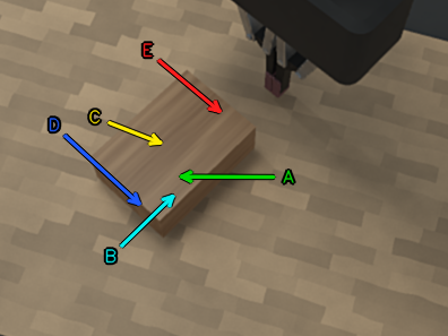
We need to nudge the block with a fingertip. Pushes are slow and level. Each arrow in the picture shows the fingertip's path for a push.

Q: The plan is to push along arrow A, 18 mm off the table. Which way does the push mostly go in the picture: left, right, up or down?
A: left

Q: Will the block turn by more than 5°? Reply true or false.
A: true
